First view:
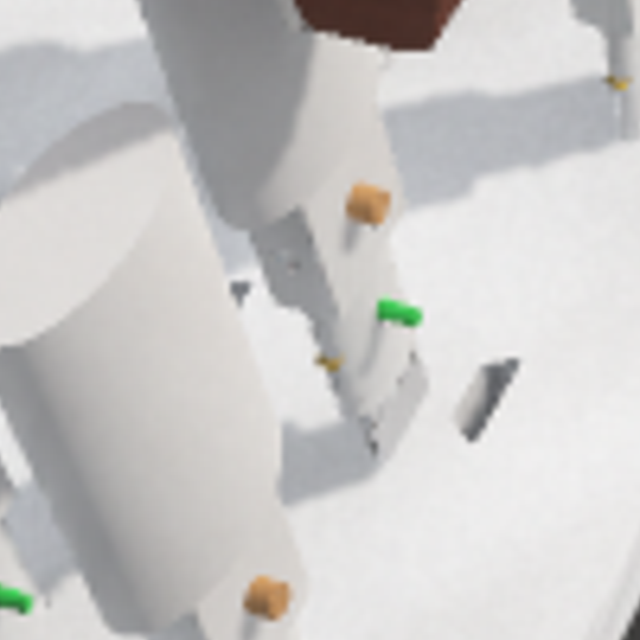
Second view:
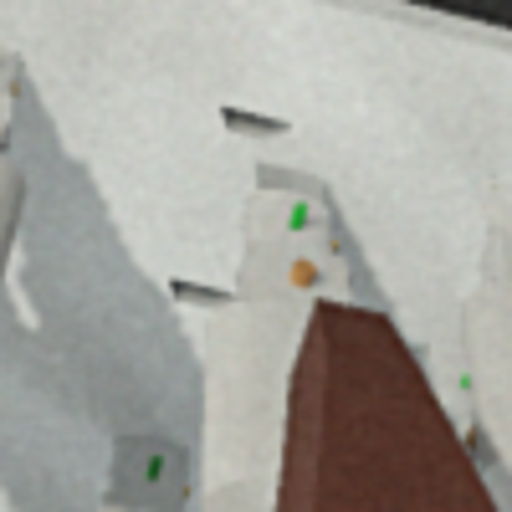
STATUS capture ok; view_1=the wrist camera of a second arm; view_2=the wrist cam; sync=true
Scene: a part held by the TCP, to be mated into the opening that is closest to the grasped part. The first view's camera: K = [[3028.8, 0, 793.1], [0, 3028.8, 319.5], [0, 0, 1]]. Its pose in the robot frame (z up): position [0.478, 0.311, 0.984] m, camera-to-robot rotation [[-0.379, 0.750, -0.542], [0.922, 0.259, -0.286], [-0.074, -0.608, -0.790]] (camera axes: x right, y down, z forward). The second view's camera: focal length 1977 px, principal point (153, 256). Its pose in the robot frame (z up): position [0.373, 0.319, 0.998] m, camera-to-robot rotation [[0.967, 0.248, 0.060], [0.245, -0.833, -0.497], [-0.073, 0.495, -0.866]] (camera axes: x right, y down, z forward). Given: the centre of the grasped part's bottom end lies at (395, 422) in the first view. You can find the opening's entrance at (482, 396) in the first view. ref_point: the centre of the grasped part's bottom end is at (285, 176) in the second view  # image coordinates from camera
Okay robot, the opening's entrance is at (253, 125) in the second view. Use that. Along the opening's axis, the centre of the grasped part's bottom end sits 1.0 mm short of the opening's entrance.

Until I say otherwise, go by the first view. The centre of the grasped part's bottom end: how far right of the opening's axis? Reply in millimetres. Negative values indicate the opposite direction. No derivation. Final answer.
-5.4
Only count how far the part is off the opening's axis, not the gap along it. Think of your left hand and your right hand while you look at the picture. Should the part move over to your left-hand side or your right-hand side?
It should move over to the right-hand side.
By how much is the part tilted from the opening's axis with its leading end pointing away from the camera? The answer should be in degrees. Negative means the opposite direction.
+2
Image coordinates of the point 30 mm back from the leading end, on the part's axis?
(292, 104)
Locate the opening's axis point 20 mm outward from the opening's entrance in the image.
(425, 182)
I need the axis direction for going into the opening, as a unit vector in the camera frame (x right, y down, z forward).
[0.07, 0.61, 0.79]
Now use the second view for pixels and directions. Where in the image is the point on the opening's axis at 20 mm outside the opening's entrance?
(246, 233)
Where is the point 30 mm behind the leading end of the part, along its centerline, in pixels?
(296, 352)
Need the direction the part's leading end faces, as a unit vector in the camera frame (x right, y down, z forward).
[0.03, -0.49, 0.87]
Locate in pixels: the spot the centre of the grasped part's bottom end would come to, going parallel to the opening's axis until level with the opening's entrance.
(286, 171)
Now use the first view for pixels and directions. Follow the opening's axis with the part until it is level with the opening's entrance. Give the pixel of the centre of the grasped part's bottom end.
(398, 432)
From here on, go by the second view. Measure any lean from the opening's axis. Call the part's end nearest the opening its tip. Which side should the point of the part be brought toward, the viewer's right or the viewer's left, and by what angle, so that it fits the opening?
The viewer's right, 2°
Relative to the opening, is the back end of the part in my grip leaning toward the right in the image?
Yes
